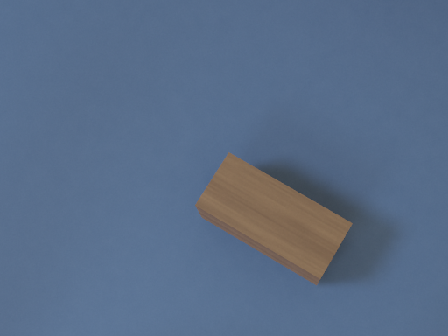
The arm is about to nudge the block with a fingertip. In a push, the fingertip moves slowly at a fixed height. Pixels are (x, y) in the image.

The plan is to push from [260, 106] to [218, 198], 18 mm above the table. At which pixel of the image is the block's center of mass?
[273, 220]

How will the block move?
It slides, and turns counterclockwise by about 40° (seen from above).
